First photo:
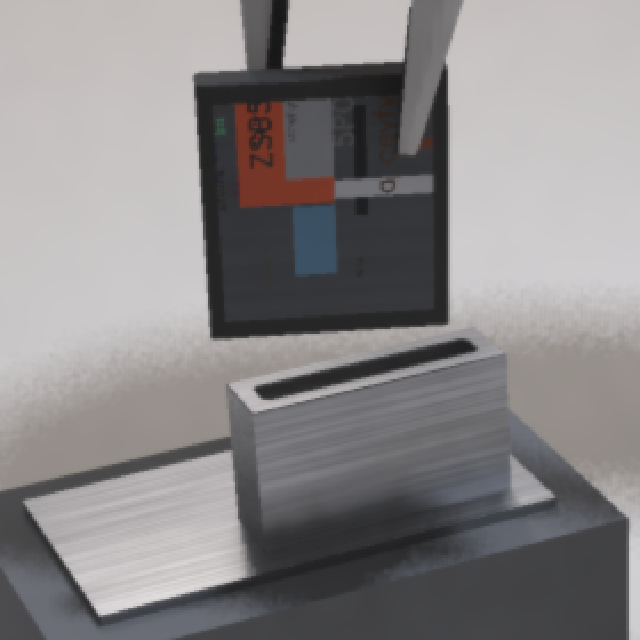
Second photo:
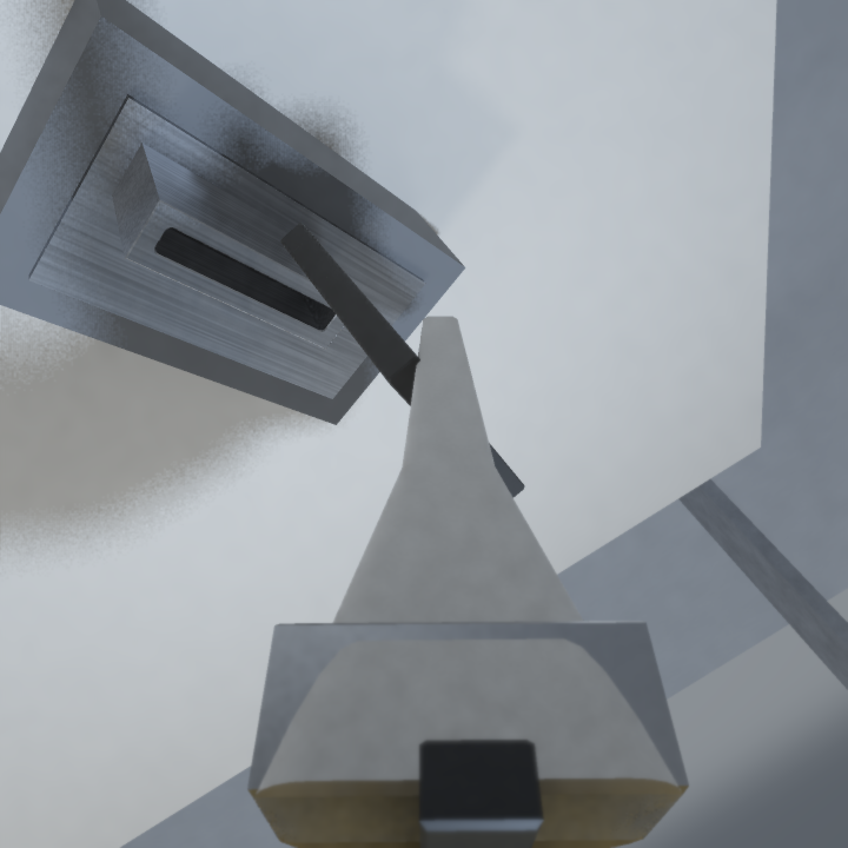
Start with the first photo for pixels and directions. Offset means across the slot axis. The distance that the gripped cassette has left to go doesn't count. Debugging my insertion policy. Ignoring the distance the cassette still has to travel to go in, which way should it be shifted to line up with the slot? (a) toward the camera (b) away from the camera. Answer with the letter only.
b

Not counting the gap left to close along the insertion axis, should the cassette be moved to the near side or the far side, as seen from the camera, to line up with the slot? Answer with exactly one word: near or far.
far

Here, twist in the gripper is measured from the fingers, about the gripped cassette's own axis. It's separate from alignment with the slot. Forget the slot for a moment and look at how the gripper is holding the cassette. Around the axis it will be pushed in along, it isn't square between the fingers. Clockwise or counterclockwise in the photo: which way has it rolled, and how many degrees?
counterclockwise, 29.1 degrees

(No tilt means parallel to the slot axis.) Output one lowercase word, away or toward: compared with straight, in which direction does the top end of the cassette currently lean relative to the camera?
toward

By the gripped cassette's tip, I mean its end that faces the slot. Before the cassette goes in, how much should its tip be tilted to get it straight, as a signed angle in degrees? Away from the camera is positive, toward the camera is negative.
-5.1°

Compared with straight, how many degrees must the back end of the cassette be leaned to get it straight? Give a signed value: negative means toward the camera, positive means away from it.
+5.1°

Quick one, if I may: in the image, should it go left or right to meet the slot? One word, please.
right

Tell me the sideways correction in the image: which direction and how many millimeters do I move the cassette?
Right, 9 mm

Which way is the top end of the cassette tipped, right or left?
It's tipped right.

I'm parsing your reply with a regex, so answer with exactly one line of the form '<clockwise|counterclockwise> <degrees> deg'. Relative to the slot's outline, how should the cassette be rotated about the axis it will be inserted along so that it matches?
counterclockwise 17.7 deg

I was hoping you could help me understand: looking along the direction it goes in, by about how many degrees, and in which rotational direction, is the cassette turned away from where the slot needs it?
17.7° clockwise

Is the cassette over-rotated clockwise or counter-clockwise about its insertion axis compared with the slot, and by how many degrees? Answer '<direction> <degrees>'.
clockwise 17.7
